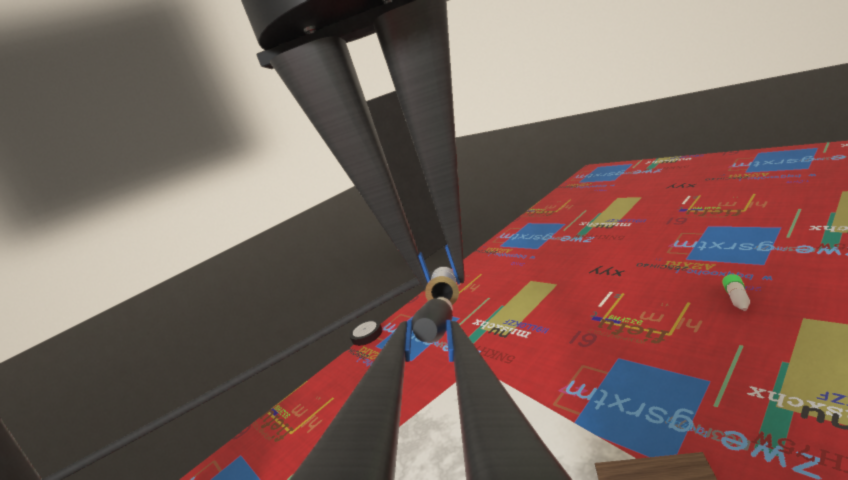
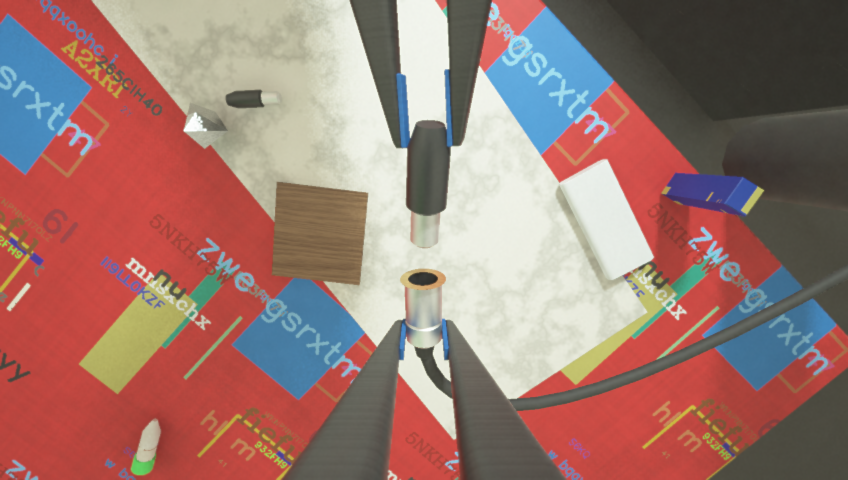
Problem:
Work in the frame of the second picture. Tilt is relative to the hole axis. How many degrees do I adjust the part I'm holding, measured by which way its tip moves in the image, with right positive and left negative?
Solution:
3.3°
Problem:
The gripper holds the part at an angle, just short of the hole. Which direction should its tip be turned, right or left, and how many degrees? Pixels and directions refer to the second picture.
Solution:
Right, 3.3 degrees
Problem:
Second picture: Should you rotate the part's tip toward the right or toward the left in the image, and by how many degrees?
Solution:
Toward the right, 3.3°
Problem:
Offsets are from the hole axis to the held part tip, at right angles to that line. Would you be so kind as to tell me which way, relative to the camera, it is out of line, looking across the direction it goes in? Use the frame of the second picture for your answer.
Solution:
Away from the camera
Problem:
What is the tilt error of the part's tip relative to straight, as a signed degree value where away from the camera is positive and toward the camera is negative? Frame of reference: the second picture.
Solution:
+9.5°
